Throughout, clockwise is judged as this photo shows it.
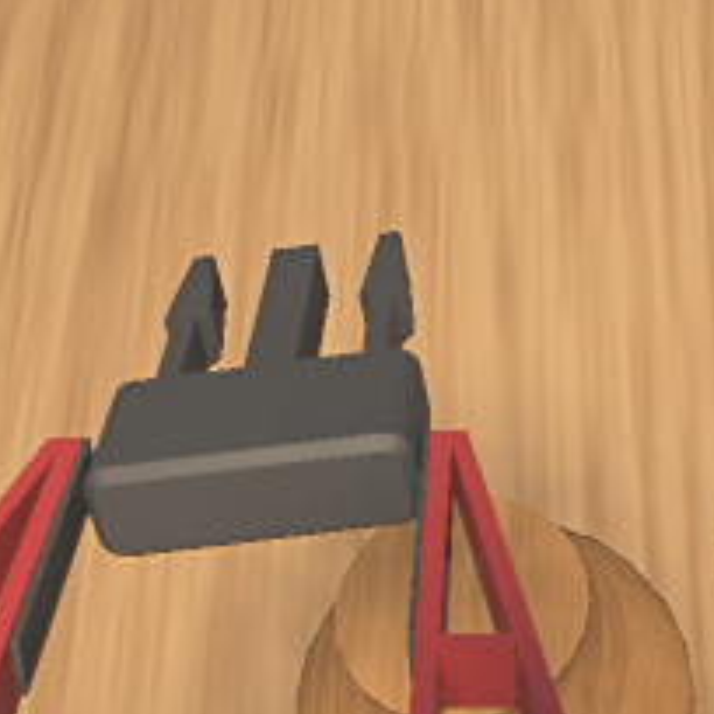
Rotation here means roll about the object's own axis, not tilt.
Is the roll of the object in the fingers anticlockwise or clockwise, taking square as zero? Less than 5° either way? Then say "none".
anticlockwise
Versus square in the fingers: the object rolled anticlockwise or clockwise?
anticlockwise
